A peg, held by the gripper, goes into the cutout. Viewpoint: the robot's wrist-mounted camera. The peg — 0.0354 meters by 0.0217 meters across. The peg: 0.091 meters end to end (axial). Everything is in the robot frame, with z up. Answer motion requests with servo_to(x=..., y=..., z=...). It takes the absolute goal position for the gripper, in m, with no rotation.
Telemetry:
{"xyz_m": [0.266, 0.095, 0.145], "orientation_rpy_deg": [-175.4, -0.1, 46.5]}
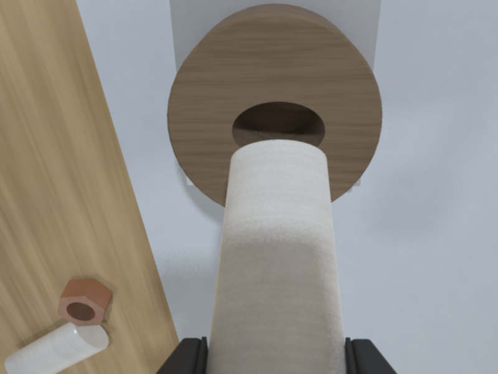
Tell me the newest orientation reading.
[-175.4, -0.1, 46.5]

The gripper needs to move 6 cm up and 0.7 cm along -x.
servo_to(x=0.259, y=0.095, z=0.205)
